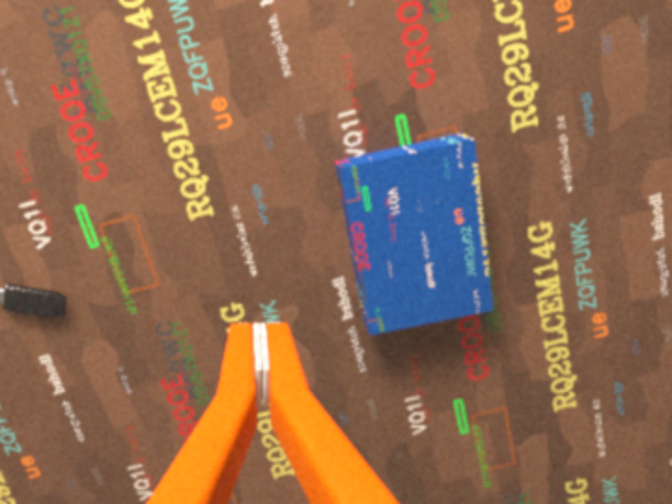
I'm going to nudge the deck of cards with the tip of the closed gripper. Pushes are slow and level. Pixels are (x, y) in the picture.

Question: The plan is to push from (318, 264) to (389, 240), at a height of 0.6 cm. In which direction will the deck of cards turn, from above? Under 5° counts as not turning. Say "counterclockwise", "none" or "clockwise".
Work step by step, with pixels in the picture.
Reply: In the picture, it goes mostly right.
The center of mass is at (414, 236).
The push's line passes through the center of mass.
Pushing right, through the center of mass, slides it with almost no turn.
Answer: none
